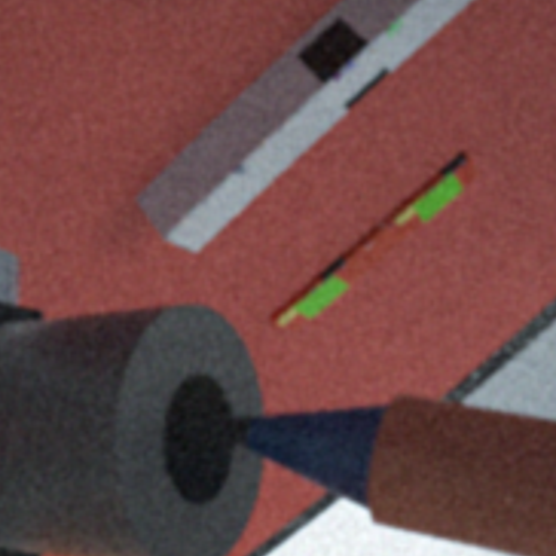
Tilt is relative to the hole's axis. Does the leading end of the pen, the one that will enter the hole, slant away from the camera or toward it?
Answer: toward
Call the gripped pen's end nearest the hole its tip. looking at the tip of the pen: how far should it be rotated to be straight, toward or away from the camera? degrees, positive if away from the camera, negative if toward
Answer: +4.5°
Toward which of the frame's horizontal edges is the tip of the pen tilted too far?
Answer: Toward the top edge
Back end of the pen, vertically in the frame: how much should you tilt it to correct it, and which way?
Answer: 10.0°, up
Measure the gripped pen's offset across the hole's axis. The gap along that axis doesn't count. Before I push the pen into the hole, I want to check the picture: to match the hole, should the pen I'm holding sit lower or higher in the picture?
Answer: lower
